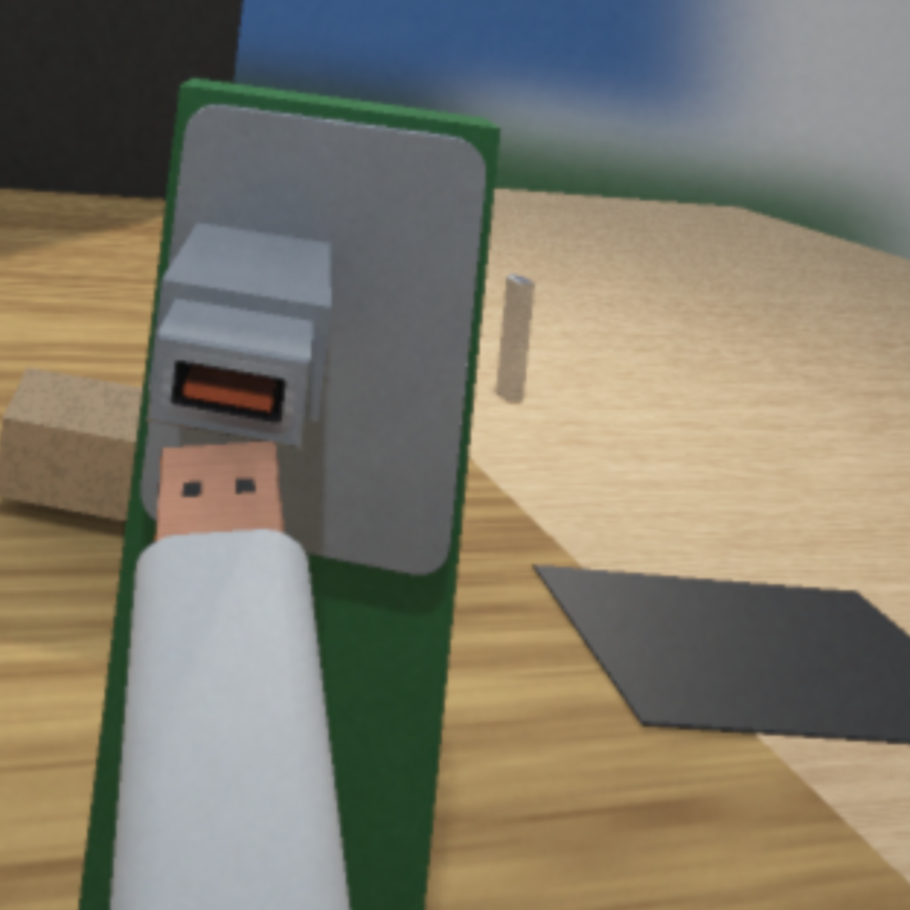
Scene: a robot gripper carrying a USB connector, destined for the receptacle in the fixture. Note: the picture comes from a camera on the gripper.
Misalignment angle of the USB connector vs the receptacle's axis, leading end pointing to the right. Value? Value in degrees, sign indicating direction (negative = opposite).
-12
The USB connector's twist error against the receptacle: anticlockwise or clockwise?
The twist error is anticlockwise.
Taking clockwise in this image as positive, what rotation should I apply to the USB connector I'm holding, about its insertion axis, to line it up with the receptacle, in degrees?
+10°
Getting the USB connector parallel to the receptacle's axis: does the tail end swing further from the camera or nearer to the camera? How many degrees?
nearer, 17°
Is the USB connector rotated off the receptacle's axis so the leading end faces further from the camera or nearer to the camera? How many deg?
nearer, 17°
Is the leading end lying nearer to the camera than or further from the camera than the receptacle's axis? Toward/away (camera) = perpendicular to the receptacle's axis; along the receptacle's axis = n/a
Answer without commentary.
further
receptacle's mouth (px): (227, 391)
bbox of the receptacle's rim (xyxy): [169, 359, 286, 424]
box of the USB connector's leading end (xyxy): [160, 439, 277, 482]
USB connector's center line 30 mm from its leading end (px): (226, 780)
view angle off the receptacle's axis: 22°
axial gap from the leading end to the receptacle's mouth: 3.1 mm
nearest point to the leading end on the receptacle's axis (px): (224, 402)
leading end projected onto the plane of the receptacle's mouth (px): (222, 447)
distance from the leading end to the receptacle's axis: 5.9 mm
